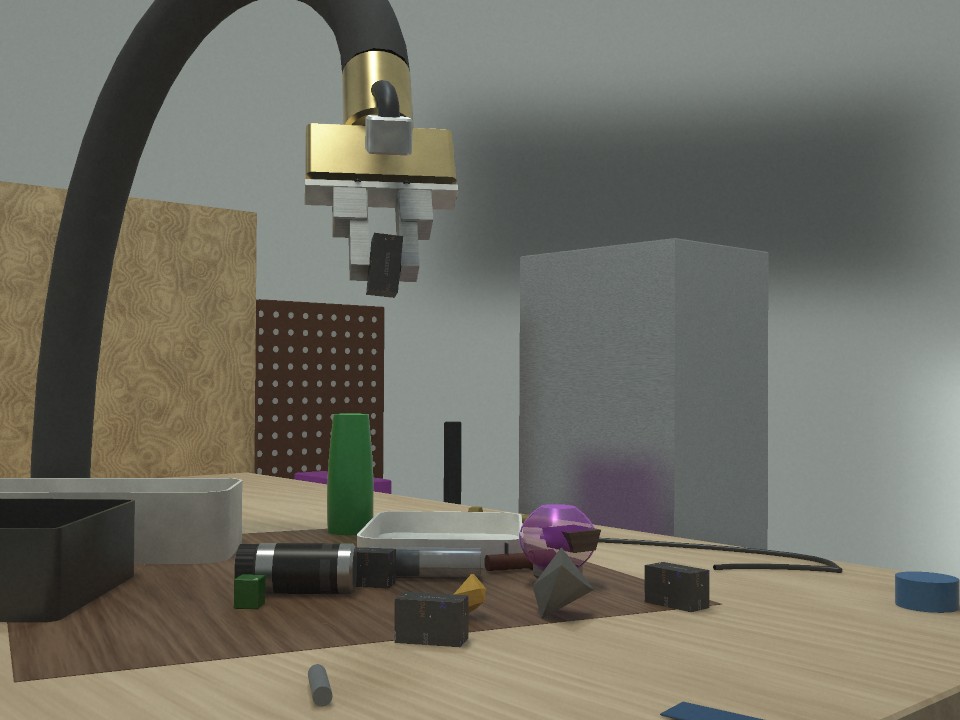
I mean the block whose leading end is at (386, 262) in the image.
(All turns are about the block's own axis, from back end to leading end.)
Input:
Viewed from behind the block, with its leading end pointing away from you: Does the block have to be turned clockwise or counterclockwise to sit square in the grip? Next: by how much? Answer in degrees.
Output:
Clockwise, 5 degrees
